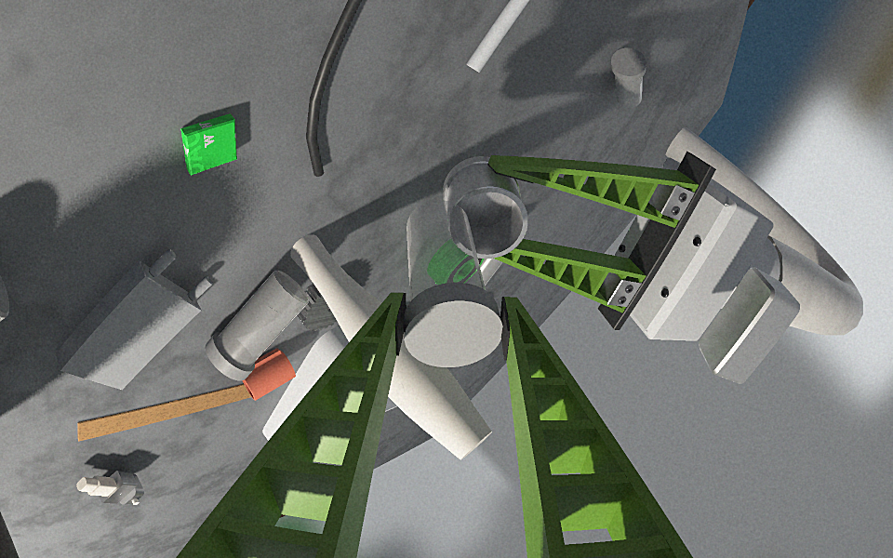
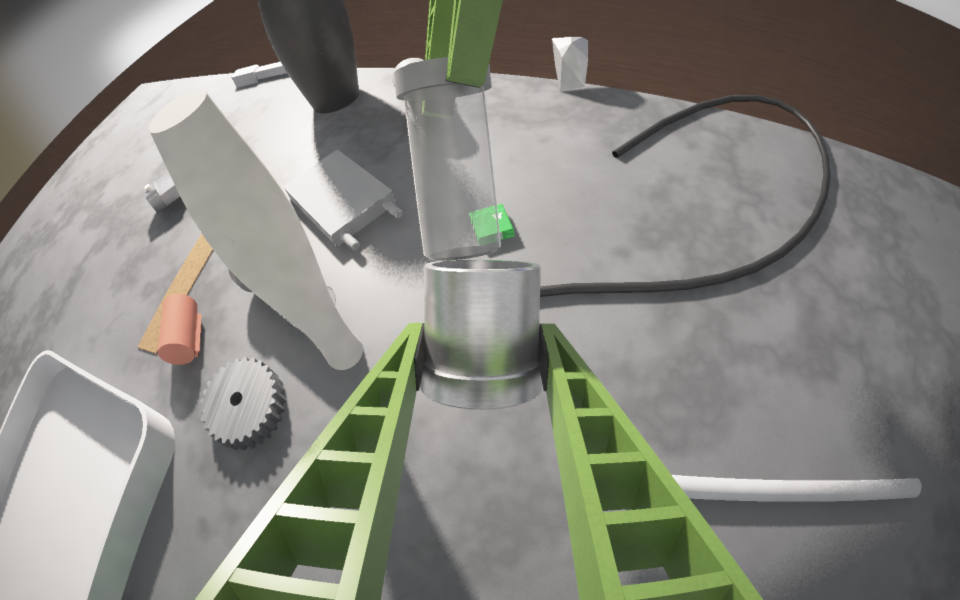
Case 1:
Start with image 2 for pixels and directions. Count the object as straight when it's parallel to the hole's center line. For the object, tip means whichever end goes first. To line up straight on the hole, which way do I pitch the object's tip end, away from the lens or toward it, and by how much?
Toward the lens, 6°

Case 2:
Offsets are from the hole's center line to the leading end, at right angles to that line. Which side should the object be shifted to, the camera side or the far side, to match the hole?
The camera side, 18.6 mm.

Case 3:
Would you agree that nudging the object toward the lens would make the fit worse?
No

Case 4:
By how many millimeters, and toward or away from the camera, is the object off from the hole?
18.6 mm away from the camera.

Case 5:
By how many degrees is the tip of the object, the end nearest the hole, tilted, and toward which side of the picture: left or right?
7° to the right

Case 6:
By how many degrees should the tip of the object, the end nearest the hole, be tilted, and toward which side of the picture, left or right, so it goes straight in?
7° to the left

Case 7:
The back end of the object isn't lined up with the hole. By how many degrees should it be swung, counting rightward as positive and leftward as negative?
+7°

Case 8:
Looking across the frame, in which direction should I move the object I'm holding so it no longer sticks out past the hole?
To the right.
